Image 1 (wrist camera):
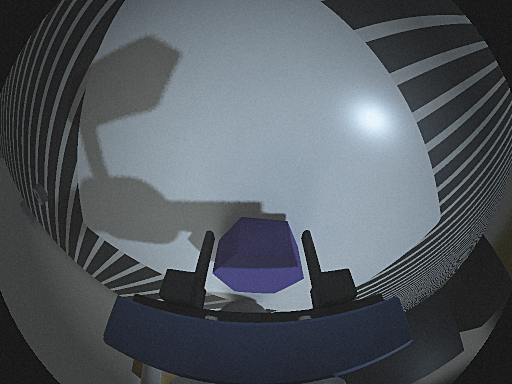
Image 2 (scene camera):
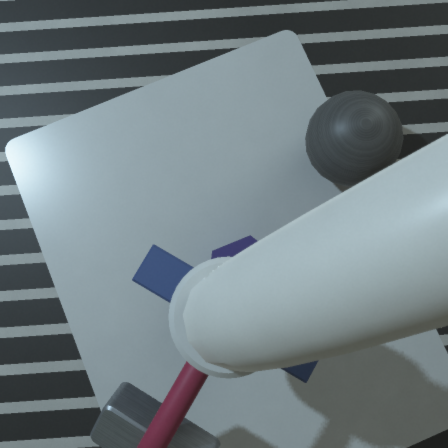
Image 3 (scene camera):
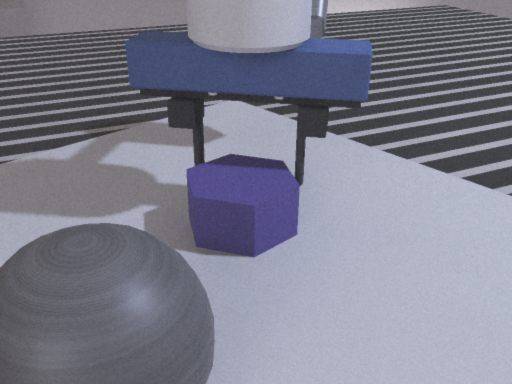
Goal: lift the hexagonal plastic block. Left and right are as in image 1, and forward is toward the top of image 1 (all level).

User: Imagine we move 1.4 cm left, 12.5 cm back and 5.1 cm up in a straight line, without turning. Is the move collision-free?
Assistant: No.
